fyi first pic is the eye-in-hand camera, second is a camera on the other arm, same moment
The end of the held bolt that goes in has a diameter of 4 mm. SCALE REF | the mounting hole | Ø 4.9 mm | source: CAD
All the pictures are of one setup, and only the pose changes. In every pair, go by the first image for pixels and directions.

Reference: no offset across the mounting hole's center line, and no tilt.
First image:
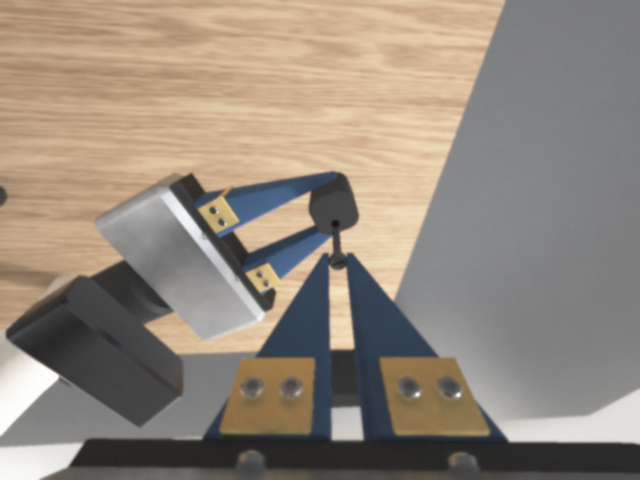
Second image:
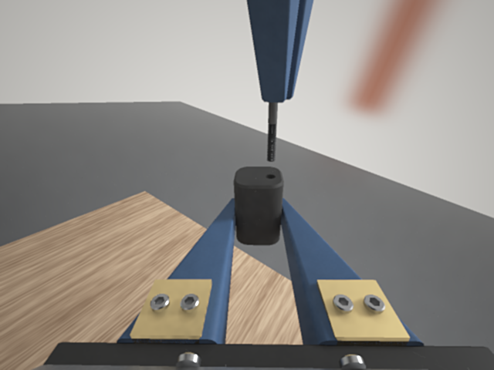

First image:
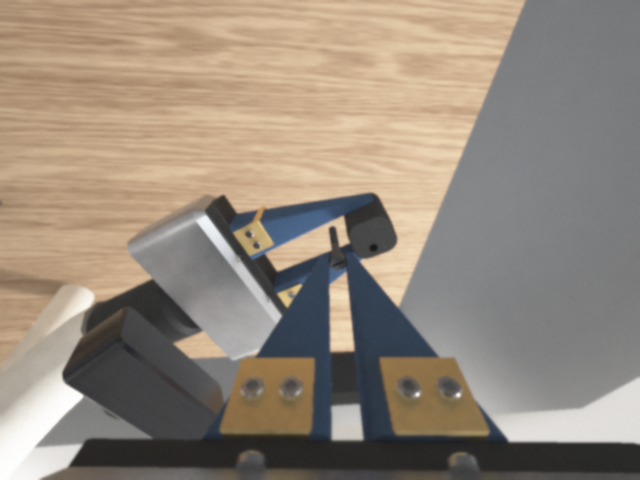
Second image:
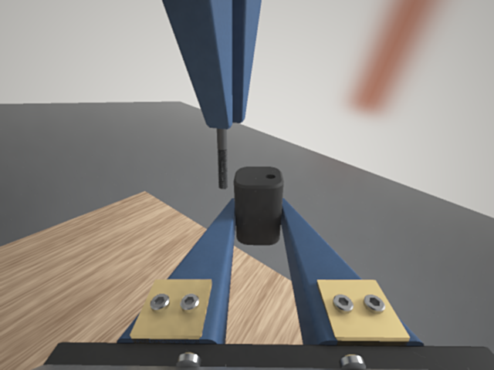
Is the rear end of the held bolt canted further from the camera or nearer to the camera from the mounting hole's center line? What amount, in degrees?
further, 2°
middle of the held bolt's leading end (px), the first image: [332, 229]
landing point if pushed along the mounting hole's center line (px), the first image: [332, 227]

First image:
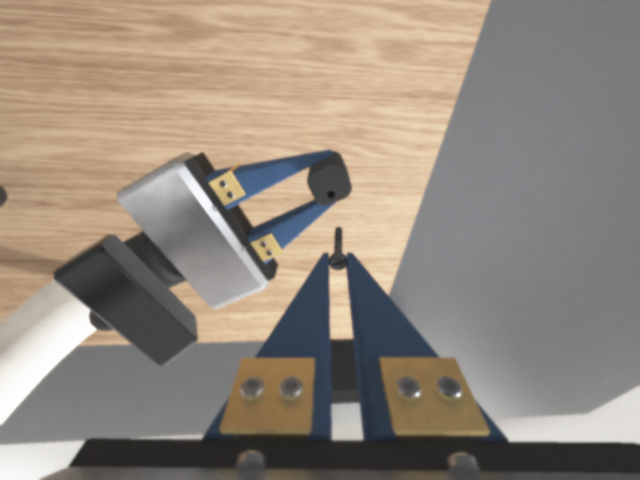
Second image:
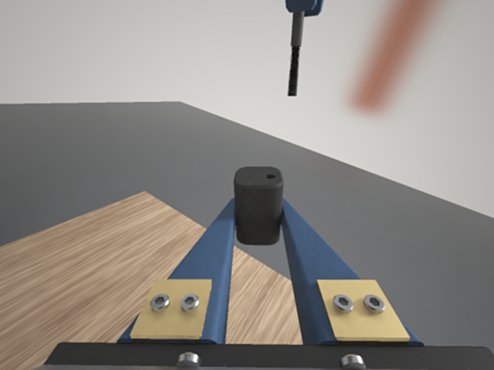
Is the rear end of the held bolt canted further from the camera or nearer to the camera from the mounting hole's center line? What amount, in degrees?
further, 1°
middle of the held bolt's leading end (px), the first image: [338, 229]
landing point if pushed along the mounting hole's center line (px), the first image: [336, 204]

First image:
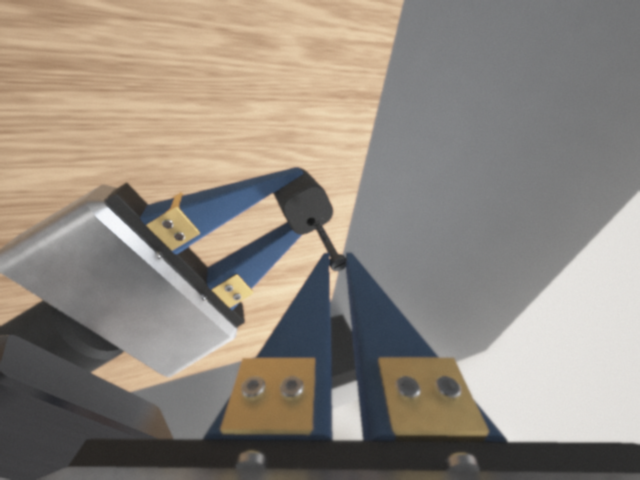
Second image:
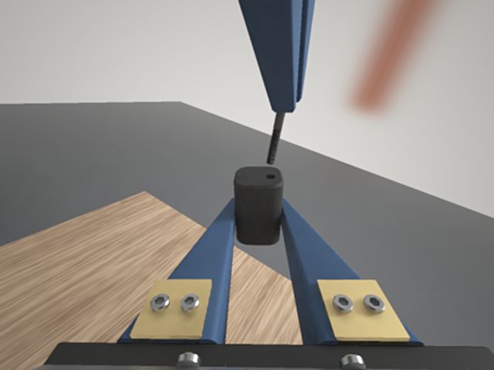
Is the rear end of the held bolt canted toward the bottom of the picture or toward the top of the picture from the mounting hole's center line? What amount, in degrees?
down, 9°
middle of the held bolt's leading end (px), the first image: [317, 224]
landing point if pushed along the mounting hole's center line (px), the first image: [314, 219]

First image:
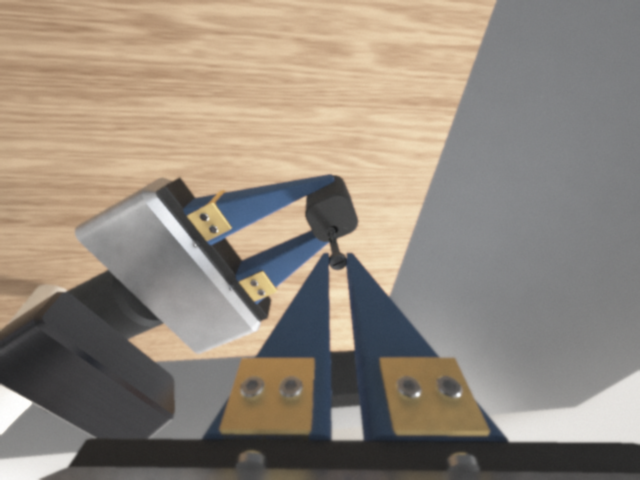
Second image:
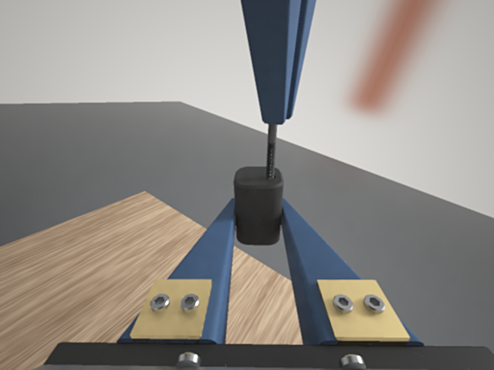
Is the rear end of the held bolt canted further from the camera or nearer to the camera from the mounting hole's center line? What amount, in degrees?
0°
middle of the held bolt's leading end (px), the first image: [330, 230]
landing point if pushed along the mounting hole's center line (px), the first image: [330, 230]
